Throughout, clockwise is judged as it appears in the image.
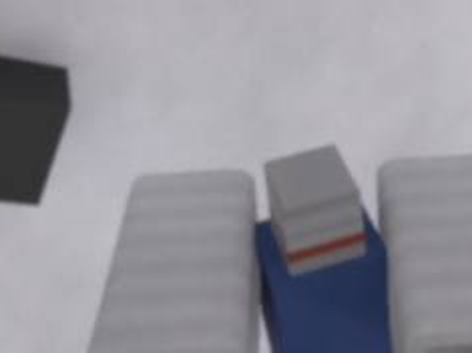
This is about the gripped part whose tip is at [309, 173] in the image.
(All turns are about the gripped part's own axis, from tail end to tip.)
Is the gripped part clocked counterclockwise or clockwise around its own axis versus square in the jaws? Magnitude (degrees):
counterclockwise, 15 deg
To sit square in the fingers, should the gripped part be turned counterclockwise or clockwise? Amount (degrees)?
clockwise, 15 deg
